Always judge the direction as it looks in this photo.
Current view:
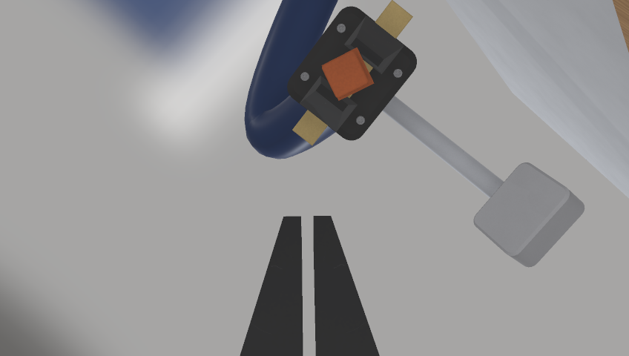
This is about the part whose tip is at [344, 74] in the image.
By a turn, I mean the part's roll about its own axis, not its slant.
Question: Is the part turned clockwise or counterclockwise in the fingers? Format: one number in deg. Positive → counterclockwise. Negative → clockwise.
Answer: -26
